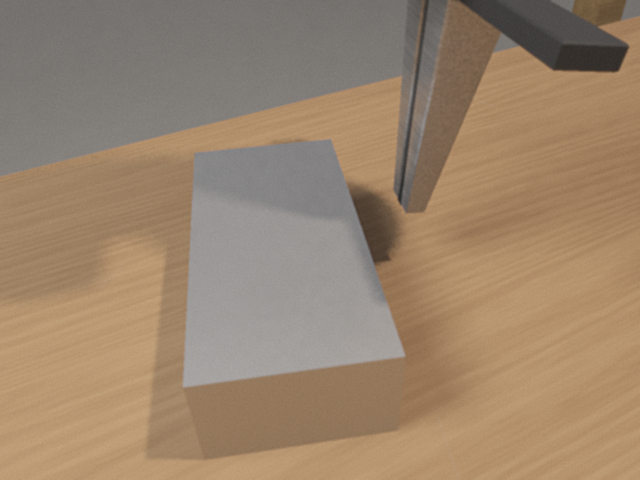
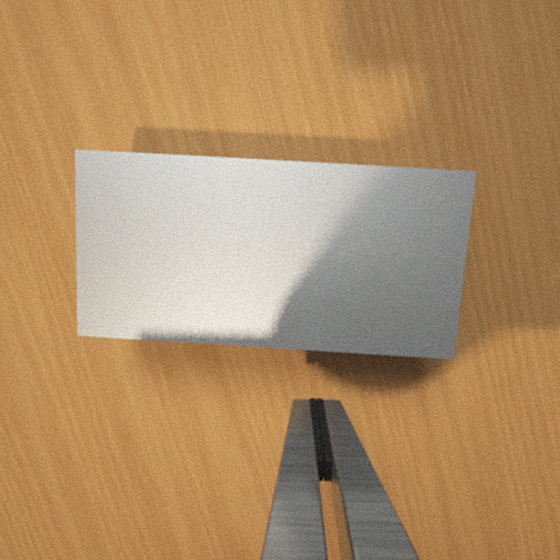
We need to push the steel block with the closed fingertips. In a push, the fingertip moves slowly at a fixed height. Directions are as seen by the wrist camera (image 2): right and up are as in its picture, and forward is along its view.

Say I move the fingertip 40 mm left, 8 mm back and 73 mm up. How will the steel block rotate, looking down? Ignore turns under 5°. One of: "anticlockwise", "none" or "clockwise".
clockwise

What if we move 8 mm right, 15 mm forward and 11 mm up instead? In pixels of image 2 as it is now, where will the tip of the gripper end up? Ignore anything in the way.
[332, 362]
